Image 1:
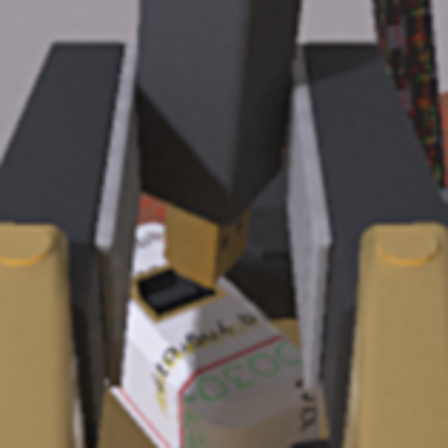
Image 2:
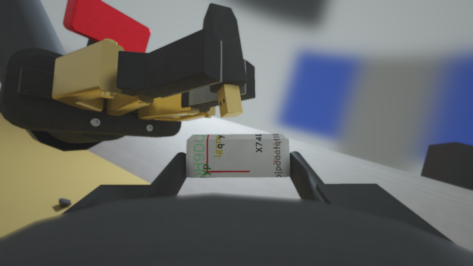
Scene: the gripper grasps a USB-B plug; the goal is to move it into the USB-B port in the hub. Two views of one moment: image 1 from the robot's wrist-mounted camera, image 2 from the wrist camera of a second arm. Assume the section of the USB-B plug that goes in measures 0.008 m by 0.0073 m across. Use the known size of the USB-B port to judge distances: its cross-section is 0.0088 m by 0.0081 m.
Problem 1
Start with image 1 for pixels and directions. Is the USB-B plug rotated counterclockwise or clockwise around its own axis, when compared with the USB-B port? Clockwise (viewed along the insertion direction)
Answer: Counterclockwise
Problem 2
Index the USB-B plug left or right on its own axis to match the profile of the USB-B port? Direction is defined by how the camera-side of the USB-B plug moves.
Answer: Left
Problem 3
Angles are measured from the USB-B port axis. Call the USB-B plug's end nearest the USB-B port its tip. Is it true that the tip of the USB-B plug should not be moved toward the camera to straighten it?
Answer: No
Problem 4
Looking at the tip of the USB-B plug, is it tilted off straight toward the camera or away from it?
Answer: Away
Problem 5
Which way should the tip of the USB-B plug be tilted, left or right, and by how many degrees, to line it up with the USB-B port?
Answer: Right, 4 degrees
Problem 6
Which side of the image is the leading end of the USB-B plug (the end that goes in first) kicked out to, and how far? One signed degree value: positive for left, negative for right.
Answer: 4°
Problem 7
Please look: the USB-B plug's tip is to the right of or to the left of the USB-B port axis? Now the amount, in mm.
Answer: Right, 3.7 mm
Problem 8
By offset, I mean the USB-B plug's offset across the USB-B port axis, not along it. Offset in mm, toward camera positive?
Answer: 4.7 mm
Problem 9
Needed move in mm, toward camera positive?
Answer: -4.7 mm
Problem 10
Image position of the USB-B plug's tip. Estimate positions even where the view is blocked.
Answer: (201, 257)
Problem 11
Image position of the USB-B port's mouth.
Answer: (172, 289)
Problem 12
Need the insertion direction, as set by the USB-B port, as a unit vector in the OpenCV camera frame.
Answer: [0.00, 0.90, 0.44]
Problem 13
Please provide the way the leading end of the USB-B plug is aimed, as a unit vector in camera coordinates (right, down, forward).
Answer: [-0.06, 0.83, 0.55]
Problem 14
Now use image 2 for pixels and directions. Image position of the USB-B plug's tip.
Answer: (232, 115)
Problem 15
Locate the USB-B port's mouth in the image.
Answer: (246, 135)
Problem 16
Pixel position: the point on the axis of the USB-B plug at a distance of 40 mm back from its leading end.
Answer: (219, 27)
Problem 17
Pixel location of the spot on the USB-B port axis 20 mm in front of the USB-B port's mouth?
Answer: (246, 88)
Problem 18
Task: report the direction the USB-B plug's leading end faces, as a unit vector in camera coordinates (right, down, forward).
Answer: [0.15, 0.98, -0.12]
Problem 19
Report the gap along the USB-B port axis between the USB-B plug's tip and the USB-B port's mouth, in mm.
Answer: 8.3 mm
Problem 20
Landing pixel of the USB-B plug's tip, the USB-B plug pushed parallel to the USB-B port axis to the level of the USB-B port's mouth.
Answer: (232, 135)
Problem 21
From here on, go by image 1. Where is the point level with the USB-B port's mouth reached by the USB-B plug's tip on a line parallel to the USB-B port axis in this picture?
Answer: (202, 312)
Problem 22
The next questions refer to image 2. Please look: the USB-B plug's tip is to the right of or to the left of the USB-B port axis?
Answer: Left
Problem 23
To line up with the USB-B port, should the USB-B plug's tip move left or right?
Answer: Right
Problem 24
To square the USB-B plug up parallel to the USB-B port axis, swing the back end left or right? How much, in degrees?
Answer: Right, 8°
